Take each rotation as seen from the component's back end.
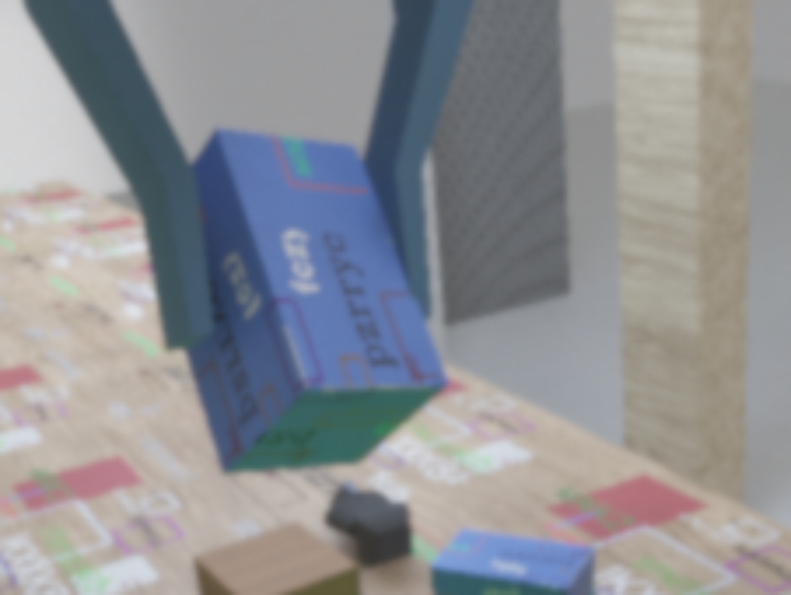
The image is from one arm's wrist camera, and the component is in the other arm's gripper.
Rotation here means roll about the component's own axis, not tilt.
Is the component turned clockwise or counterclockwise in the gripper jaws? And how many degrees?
Counterclockwise, 16.2°
